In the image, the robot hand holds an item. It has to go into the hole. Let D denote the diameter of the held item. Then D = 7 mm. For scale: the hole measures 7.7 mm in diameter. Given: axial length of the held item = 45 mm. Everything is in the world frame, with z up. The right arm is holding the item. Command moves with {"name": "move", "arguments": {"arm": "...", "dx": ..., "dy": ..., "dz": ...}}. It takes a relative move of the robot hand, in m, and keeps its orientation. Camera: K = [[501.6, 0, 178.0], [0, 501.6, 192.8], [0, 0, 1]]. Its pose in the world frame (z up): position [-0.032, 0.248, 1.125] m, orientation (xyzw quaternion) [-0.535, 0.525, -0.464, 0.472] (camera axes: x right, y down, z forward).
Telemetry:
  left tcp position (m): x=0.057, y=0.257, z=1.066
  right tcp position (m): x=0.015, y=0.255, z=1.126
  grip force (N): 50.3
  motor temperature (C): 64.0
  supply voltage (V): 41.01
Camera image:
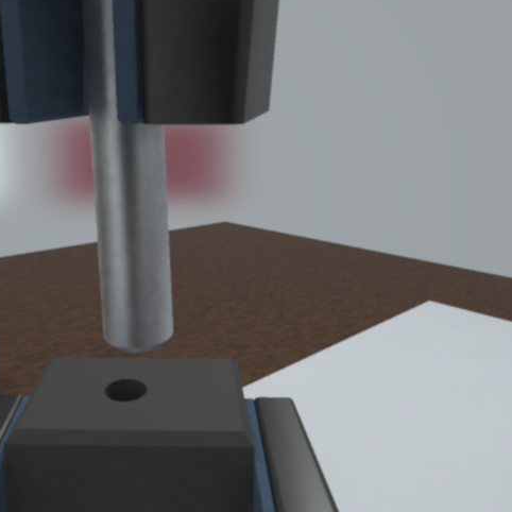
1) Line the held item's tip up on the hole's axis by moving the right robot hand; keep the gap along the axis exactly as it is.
{"name": "move", "arguments": {"arm": "right", "dx": 0.037, "dy": 0.006, "dz": 0.001}}
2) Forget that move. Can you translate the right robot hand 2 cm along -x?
{"name": "move", "arguments": {"arm": "right", "dx": -0.020, "dy": 0.000, "dz": 0.000}}
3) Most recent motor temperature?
64.0 C
